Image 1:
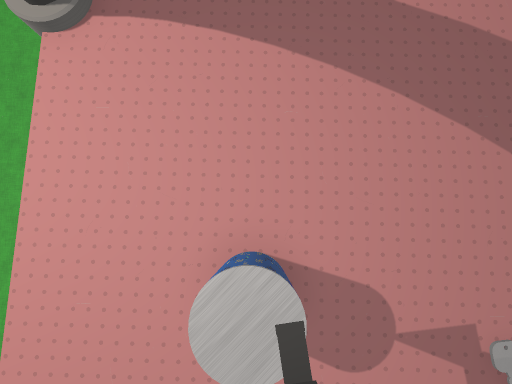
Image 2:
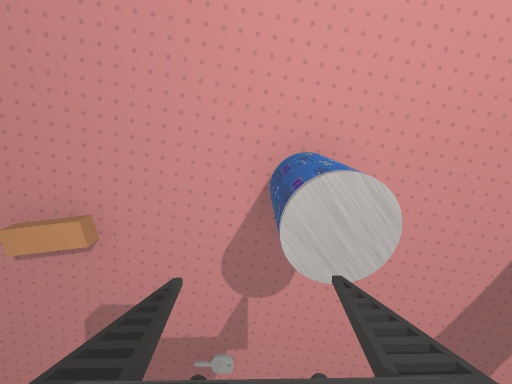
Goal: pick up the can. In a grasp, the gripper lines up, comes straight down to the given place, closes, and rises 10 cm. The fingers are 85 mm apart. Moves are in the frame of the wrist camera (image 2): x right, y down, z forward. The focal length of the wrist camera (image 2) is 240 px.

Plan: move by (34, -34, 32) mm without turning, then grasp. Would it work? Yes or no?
No

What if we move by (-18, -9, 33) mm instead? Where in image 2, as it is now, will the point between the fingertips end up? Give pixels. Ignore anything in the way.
(231, 250)
